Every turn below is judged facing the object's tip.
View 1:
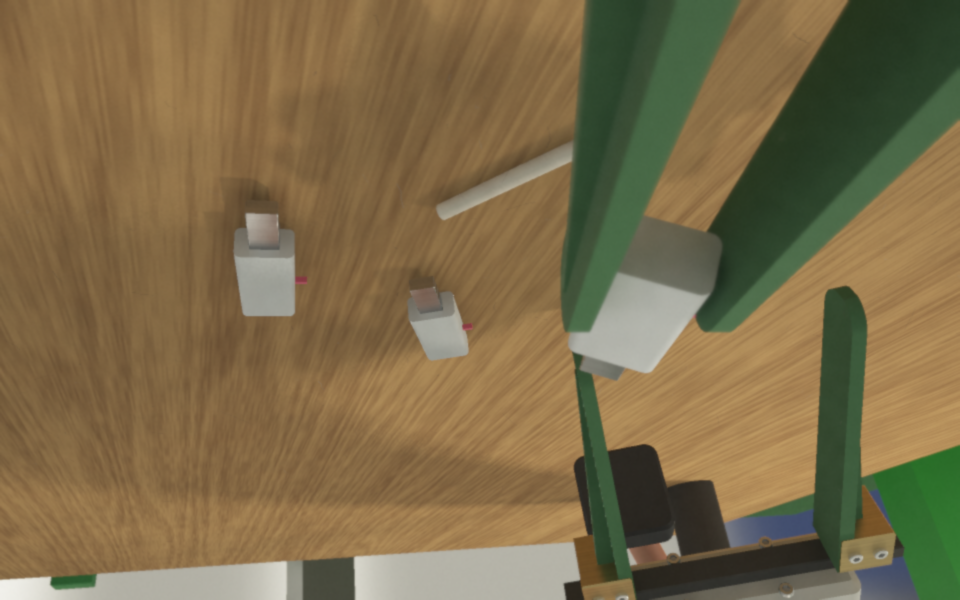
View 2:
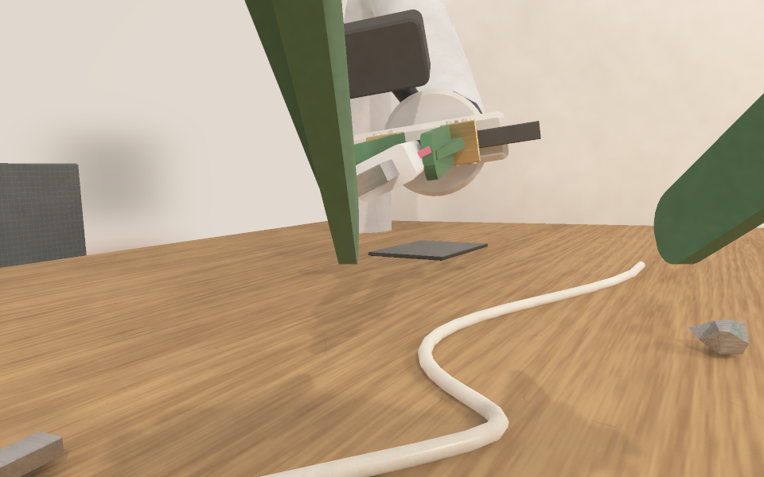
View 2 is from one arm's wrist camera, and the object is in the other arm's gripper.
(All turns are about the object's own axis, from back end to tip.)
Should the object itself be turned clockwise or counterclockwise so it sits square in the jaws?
Clockwise
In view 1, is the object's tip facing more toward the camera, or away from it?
Away
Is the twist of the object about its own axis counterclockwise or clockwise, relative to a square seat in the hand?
Counterclockwise
